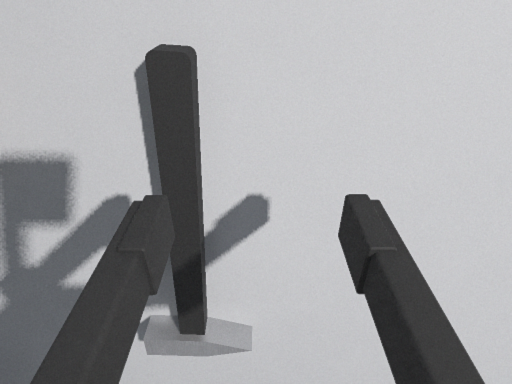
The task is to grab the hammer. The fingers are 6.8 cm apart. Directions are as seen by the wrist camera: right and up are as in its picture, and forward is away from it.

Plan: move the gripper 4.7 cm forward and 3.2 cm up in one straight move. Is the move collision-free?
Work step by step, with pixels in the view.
Path of the gripper's tip: (256, 216) to (256, 152)
Height above the table: 5.4 cm to -0.3 cm
After 3.9 cm, a finger hits the hammer at (169, 152).
Answer: No.

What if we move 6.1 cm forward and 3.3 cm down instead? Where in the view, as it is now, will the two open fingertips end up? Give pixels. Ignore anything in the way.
(199, 263) and (313, 263)

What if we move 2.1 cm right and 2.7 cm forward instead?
(230, 212) and (369, 211)

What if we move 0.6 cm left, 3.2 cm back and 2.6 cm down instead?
(123, 311) and (350, 310)

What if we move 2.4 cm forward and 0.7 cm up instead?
(185, 197) and (327, 197)
